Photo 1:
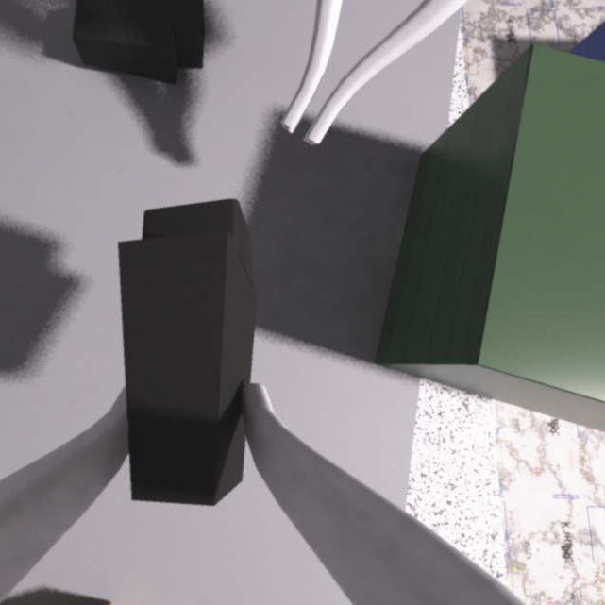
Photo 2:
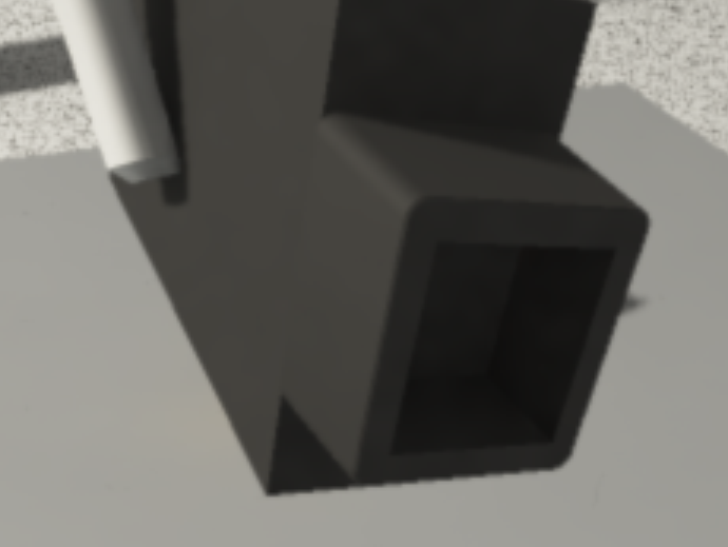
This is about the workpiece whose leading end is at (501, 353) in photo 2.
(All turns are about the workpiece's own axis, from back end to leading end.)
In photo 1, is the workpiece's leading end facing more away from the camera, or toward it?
Away

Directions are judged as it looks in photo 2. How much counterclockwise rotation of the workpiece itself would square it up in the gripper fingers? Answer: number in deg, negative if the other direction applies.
14

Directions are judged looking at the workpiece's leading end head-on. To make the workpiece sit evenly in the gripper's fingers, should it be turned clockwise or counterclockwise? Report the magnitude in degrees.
14 degrees counterclockwise

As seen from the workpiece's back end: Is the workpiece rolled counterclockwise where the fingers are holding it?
Yes

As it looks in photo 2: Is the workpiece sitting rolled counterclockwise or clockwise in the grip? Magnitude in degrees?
14 degrees clockwise
